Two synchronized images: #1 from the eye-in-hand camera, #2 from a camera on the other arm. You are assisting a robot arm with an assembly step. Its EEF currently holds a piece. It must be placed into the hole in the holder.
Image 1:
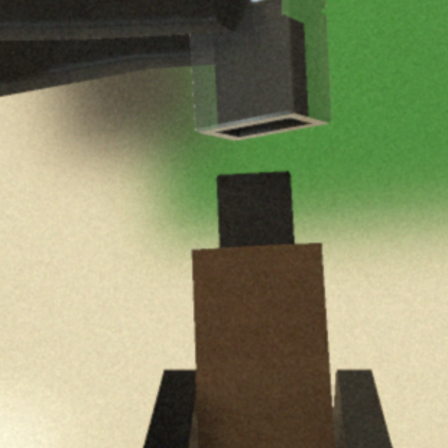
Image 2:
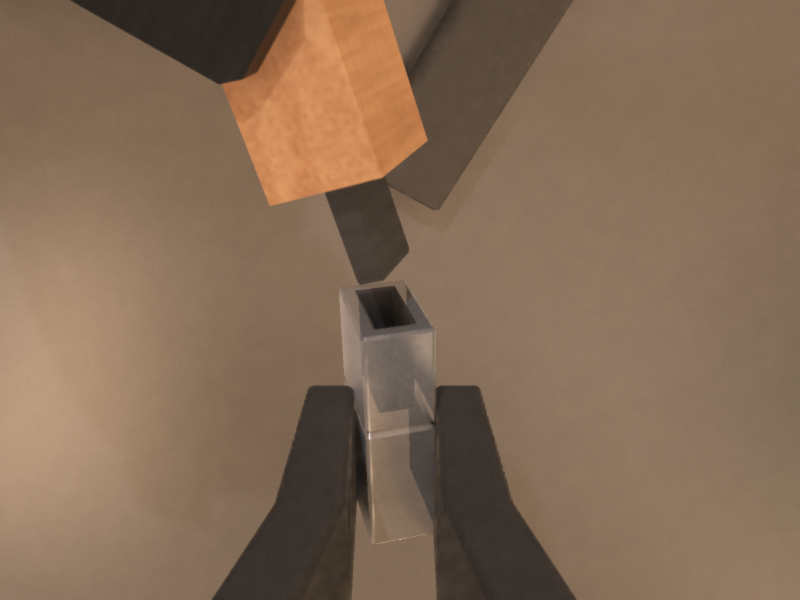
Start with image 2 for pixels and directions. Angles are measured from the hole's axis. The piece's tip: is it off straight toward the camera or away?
Toward, by 7°.
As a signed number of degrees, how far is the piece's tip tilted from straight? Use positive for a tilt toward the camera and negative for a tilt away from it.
+7°
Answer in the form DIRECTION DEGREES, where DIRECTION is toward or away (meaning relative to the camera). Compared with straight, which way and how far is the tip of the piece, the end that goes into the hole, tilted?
toward 7
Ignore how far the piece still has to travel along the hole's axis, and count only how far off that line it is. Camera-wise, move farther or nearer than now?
Farther
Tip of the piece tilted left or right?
Right
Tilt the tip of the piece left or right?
Left
